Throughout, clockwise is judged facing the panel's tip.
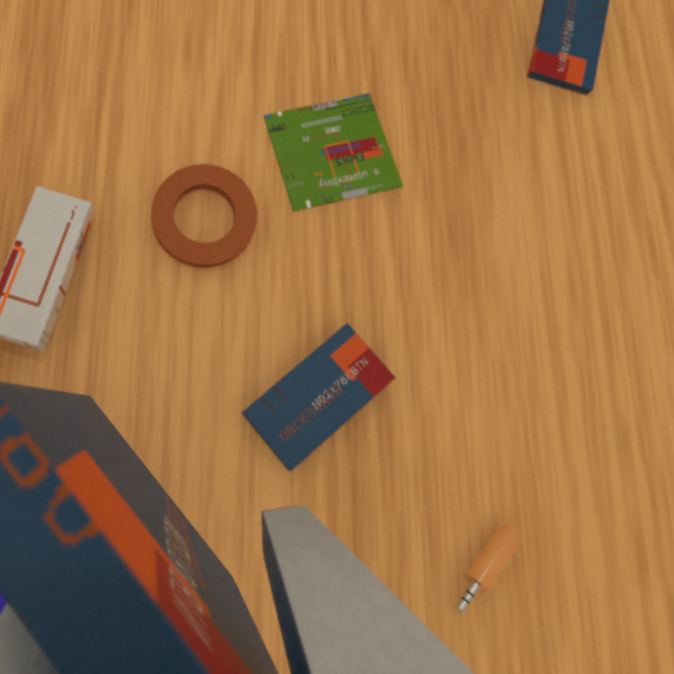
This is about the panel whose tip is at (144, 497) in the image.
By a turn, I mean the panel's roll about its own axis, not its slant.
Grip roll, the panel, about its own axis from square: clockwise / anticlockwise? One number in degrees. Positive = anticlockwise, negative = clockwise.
-32
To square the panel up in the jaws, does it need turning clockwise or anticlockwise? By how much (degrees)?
32° anticlockwise
